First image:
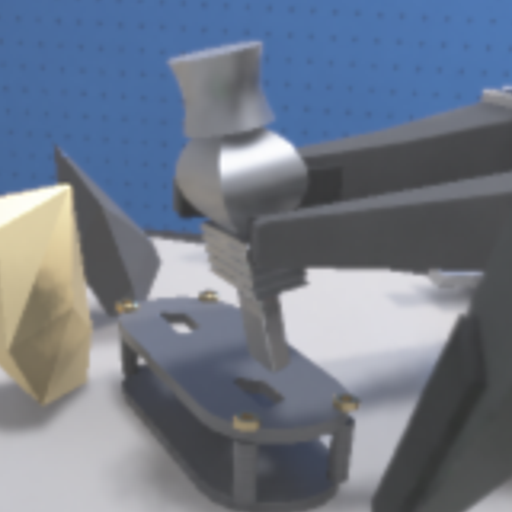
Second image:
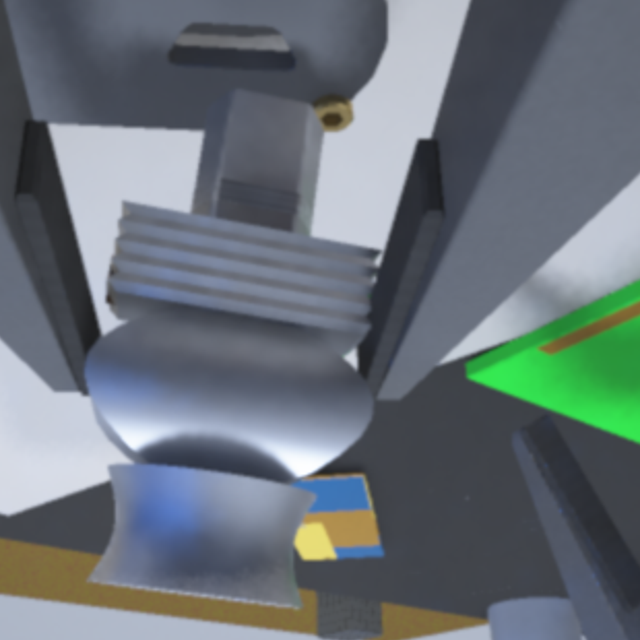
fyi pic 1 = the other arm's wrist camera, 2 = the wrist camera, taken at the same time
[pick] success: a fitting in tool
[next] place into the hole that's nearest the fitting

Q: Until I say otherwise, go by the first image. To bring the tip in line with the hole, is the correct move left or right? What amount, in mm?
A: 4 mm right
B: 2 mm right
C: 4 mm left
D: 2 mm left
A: D
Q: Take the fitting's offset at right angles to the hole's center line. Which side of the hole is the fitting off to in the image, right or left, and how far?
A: Right, 2 mm
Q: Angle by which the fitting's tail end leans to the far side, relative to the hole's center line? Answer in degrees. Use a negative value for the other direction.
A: 1
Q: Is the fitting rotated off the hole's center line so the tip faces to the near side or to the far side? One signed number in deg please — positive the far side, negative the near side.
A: -1
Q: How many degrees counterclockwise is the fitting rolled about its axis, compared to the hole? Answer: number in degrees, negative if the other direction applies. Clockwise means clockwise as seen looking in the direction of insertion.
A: -6
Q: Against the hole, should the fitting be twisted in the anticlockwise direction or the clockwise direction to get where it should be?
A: anticlockwise
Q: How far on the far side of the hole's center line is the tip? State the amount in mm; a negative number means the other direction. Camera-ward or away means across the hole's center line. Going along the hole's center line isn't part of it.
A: -4
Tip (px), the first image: (271,360)
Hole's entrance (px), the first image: (260,391)
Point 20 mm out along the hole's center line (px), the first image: (265,301)
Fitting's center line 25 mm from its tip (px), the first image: (249,239)
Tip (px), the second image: (269,106)
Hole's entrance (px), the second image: (232,47)
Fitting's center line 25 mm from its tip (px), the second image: (240,304)
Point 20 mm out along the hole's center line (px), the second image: (229,180)
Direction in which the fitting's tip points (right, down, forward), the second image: [0.12, -0.96, 0.24]
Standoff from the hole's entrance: 9 mm
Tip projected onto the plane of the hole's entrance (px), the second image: (269,50)
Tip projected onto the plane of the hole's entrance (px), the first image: (269,399)
